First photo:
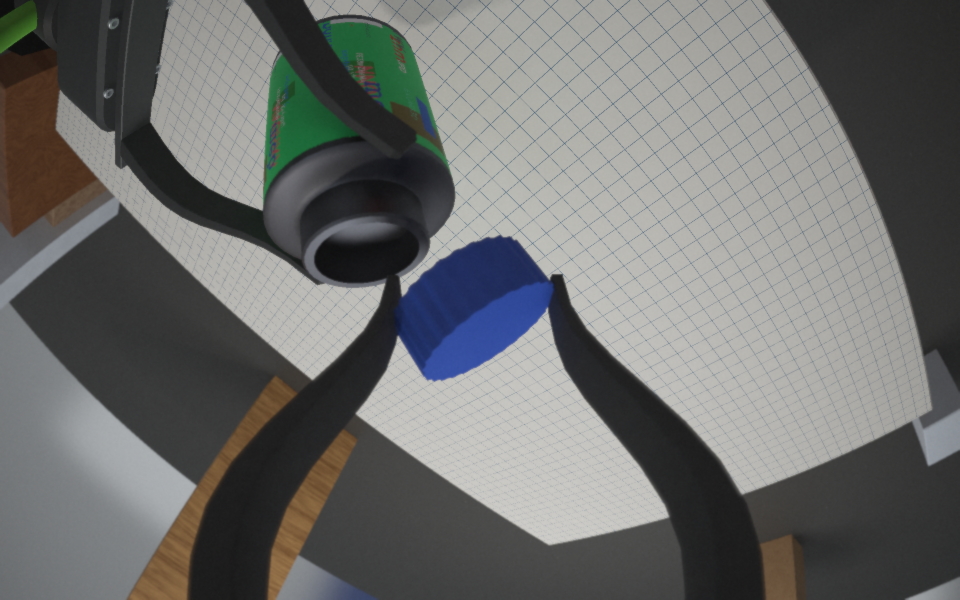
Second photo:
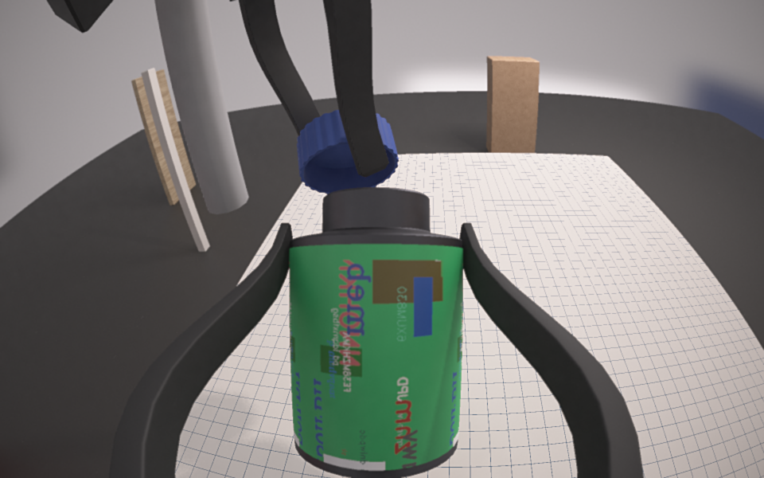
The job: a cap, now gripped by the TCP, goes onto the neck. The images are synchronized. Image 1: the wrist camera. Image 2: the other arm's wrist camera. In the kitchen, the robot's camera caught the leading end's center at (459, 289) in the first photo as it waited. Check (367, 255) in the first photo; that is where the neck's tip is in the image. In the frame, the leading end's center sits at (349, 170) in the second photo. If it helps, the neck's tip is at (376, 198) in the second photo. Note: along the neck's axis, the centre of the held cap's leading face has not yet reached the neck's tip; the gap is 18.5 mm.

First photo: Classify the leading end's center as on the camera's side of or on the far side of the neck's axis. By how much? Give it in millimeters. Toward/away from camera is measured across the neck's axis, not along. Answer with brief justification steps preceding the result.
The first photo: leading end at (459, 289), neck at (367, 255)
The second photo: leading end at (349, 170), neck at (376, 198)
Let g be the gap along the axis, d the offset away from the first photo's camera, and s the offset to the right in the first photo
s ≈ 26.9 mm
In the first photo it looks 15.1 mm out along the axis: 0.84 g + 0.54 d - 0.06 s = 15.1
In the second photo it looks -12.7 mm across the axis (right is positive): 0.84 d - 0.54 s = -12.7
Solving: g = 18.5 mm, d = 2.2 mm
Answer: far side, 2.2 mm
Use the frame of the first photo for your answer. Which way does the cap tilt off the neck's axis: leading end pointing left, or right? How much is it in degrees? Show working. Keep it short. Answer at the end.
Leading end at (459, 289)
10 mm back along its center line: (476, 313)
If it were straight, that would be at (466, 317)
The difference has a component of 10.2 px right
At about 3.23 px/mm, that's 10.2 / 3.23 = 3.2 mm
Its tail end leans asin(3.2 / 10) = 19° that way, so its leading end points left
Answer: left, 19 deg
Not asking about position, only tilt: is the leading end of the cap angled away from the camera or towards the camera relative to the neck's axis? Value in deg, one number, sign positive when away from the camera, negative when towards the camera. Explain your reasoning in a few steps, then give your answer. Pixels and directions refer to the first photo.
Leading end at (459, 289)
10 mm back along its center line: (476, 313)
If it were straight, that would be at (466, 317)
The difference has a component of 0.1 px towards the camera
At about 1.32 px/mm, that's 0.1 / 1.32 = 0.1 mm
Its tail end leans asin(0.1 / 10) = 1° that way, so its leading end points away from the camera
Answer: 1
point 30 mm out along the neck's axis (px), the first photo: (381, 338)
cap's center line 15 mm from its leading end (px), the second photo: (345, 145)
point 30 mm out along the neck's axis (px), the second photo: (376, 129)
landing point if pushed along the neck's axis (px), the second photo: (349, 208)
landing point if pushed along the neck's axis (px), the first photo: (446, 242)
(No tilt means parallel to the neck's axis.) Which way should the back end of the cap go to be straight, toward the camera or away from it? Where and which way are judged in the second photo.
Toward the camera, by 16°.
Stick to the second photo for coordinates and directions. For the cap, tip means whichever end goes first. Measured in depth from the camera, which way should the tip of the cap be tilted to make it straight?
Away from the camera
